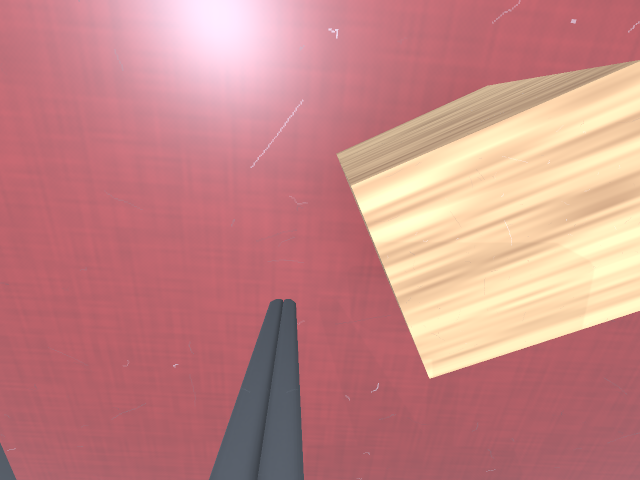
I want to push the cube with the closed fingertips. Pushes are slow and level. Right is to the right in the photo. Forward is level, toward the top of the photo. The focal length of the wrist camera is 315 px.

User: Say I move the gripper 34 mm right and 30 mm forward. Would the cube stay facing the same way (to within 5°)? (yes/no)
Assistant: no

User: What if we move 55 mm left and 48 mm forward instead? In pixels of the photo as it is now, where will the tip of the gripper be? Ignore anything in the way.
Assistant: [72, 154]

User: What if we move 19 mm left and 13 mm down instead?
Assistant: [236, 286]
